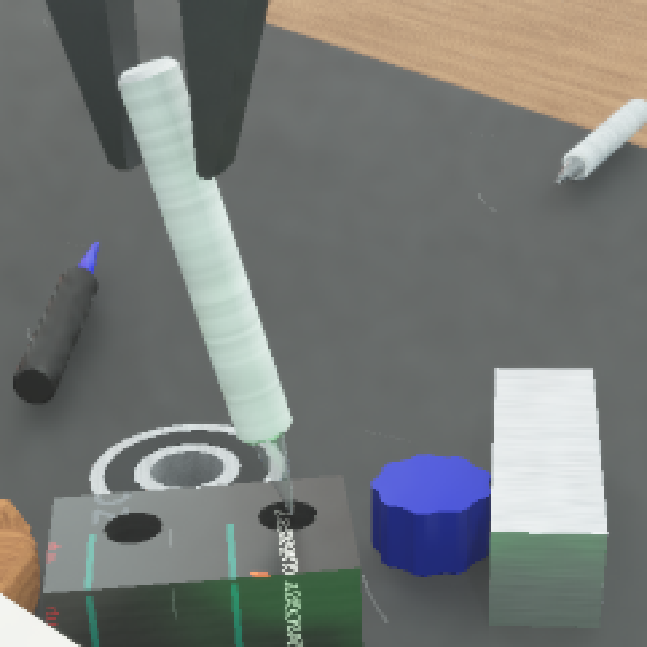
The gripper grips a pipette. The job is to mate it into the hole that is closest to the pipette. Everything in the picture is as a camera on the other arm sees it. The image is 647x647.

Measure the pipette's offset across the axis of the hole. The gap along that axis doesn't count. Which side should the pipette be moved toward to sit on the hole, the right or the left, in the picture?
left

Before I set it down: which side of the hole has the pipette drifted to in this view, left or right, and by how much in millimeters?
Right, 1 millimeter

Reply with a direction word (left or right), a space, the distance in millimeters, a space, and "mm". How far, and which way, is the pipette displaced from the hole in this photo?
right 1 mm

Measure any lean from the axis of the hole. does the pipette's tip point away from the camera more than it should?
no

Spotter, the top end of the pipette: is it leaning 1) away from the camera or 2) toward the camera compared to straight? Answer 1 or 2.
1

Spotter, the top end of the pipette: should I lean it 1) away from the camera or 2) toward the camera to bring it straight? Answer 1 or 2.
2

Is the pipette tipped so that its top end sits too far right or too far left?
left
